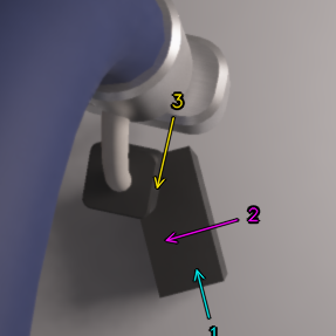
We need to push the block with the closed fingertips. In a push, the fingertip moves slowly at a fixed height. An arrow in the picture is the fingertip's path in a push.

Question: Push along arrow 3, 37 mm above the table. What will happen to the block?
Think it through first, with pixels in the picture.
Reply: The push goes from (173, 117) to (157, 187).
In the picture, it goes mostly down.
The center of mass is at (180, 221).
The push's line passes left of the center of mass.
Pushing down, left of the center of mass, turns it counterclockwise.
Answer: It slides, and turns counterclockwise by about 10° (seen from above).
